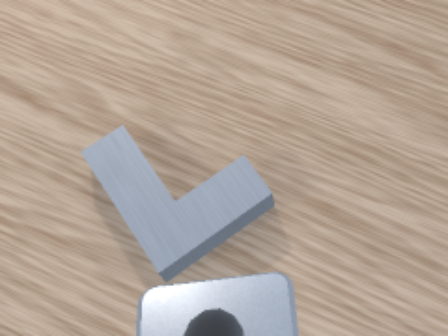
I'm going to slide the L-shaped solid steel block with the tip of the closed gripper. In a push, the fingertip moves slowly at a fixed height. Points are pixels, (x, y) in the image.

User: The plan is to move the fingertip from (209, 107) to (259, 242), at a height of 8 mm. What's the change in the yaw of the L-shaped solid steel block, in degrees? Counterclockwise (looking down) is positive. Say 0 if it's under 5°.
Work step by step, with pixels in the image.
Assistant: In the image, it goes mostly down.
The center of mass is at (172, 202).
The push's line passes right of the center of mass.
Pushing down, right of the center of mass, turns it clockwise.
Answer: -50
